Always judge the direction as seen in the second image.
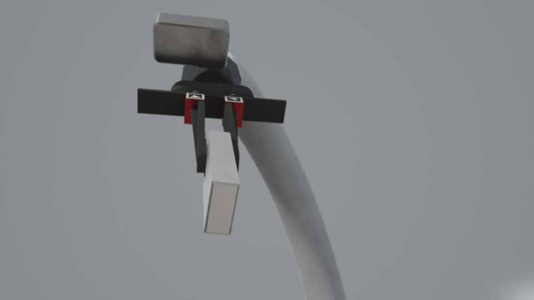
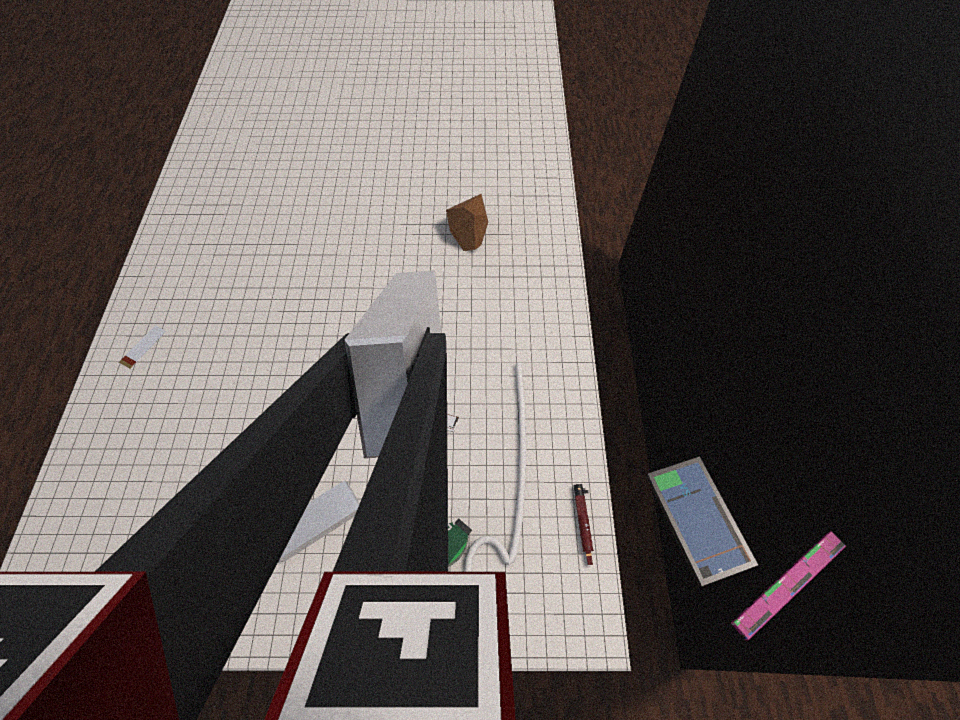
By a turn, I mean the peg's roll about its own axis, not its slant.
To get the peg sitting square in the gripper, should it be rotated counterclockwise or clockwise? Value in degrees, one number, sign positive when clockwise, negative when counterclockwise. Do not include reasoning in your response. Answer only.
4

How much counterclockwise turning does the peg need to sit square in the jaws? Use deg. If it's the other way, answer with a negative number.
-4
